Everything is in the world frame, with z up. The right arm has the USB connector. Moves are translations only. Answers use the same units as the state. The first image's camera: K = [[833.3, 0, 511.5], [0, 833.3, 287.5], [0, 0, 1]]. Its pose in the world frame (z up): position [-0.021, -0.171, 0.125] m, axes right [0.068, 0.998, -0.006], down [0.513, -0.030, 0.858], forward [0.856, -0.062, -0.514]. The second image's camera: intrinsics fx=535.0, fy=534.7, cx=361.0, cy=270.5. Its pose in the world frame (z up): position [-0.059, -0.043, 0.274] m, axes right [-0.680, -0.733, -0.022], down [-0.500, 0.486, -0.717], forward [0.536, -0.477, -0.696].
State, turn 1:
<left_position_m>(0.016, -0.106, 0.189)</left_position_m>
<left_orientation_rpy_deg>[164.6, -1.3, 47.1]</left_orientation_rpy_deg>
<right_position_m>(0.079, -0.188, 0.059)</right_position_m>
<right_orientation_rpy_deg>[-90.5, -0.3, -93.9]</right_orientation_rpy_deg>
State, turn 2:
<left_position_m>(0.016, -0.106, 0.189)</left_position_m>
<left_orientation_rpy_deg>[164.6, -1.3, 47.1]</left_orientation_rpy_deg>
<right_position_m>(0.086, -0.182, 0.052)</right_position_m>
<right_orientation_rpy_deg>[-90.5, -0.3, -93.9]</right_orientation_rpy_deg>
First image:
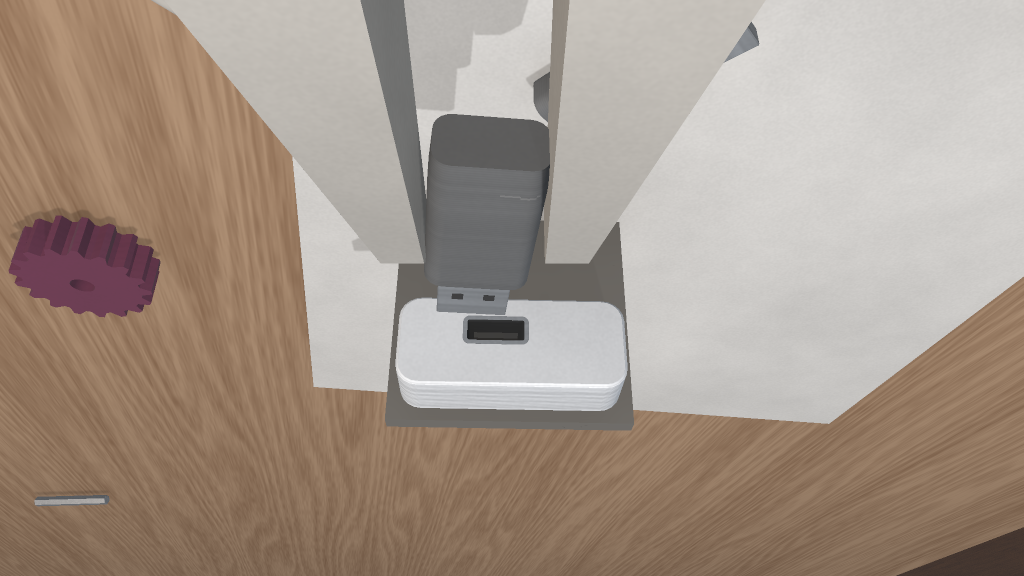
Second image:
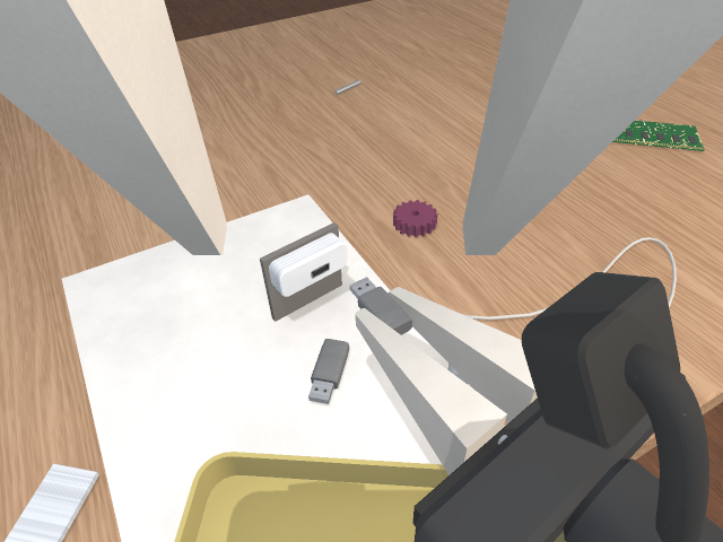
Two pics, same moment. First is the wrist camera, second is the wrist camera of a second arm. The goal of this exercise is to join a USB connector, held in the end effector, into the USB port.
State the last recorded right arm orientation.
[-90.5, -0.3, -93.9]
